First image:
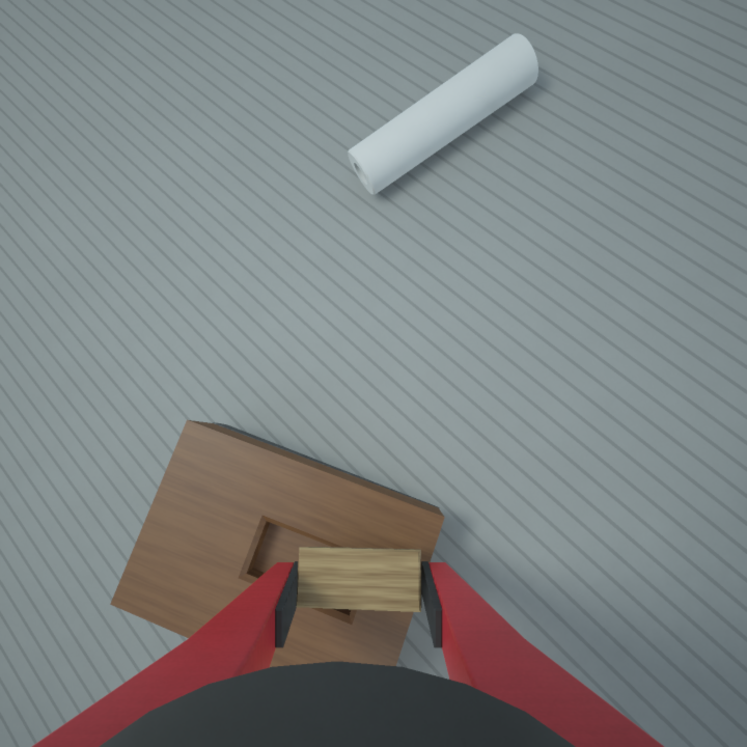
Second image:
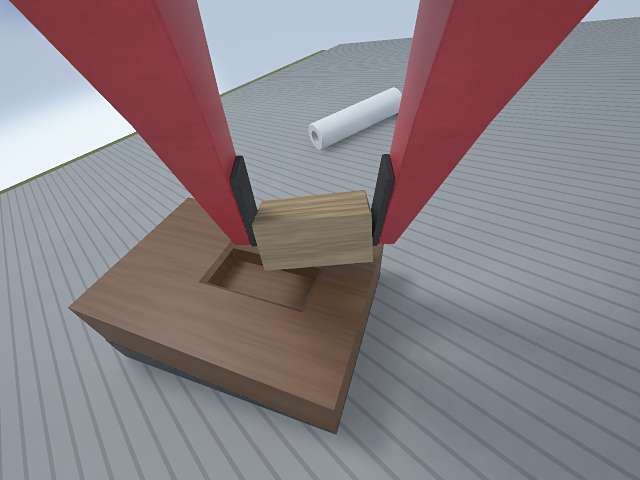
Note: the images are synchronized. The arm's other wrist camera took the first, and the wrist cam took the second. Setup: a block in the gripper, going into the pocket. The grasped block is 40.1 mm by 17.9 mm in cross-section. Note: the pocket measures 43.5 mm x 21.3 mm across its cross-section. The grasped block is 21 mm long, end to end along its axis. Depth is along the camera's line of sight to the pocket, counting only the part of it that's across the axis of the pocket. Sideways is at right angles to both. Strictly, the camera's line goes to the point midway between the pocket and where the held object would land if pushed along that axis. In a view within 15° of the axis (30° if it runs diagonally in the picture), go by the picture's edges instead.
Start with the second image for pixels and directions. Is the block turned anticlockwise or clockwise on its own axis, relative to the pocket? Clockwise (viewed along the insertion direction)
Anticlockwise
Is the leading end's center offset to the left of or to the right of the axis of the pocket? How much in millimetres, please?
24 mm right
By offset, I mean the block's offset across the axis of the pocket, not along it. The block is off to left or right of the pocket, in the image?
Right
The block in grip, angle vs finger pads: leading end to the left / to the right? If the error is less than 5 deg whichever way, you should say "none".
Right
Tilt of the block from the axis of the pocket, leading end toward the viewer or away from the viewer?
Toward
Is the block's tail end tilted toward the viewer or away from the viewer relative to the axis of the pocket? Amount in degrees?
12 deg away
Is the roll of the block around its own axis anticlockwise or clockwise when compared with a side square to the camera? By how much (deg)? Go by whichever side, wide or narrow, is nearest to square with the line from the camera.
6 deg clockwise
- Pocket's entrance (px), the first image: (305, 568)
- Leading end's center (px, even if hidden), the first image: (366, 574)
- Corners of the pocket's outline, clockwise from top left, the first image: (264, 521), (367, 562), (348, 617), (244, 574)
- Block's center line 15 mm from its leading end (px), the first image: (360, 577)
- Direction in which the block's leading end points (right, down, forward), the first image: [0.12, 0.34, 0.93]
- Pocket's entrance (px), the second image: (262, 272)
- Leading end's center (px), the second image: (318, 253)
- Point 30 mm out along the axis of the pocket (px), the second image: (245, 217)
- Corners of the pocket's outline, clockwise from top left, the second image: (232, 245), (320, 265), (300, 307), (205, 279)
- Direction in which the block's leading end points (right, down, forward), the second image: [0.13, 0.82, 0.55]
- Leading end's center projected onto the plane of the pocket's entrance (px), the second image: (319, 269)
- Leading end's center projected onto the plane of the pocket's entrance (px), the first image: (367, 567)
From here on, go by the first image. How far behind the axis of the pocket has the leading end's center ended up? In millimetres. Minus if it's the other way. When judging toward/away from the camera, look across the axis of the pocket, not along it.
-12
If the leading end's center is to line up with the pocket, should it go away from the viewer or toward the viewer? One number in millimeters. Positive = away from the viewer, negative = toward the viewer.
12
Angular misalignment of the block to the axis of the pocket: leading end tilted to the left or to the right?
Right
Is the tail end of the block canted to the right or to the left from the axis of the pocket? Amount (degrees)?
8 deg left
